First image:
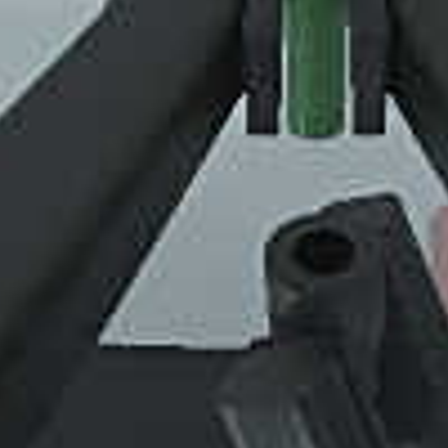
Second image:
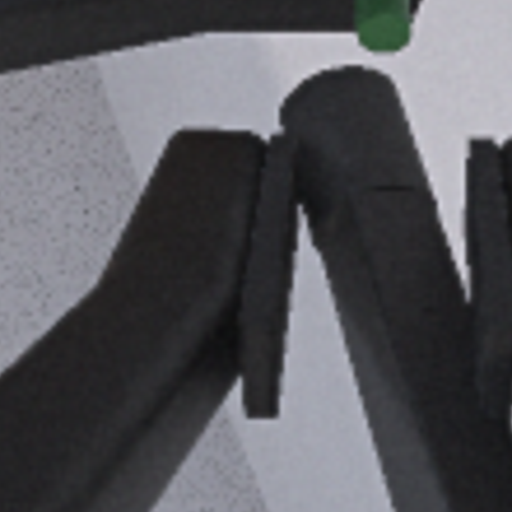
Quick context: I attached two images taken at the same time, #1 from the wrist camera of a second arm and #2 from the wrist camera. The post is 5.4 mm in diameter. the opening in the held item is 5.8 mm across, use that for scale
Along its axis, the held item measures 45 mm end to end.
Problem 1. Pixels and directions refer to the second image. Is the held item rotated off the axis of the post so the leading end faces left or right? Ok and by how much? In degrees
Left, 12 degrees
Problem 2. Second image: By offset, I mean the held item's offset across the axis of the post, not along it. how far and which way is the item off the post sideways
4.6 mm left
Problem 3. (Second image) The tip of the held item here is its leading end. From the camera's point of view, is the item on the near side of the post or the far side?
The near side.
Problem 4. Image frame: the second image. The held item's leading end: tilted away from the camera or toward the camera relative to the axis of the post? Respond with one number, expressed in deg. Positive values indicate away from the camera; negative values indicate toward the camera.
-3
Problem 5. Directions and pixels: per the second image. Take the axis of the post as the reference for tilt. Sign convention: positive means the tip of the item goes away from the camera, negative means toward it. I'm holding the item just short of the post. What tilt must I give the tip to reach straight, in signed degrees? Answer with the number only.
3
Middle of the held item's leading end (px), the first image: (323, 252)
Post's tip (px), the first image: (316, 125)
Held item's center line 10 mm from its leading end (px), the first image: (325, 317)
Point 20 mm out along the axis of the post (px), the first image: (316, 293)
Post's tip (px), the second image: (384, 34)
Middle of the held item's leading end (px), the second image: (338, 105)
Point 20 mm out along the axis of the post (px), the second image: (394, 196)
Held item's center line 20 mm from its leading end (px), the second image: (394, 287)
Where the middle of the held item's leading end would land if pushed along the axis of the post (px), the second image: (336, 21)
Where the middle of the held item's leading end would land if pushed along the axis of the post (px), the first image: (323, 154)
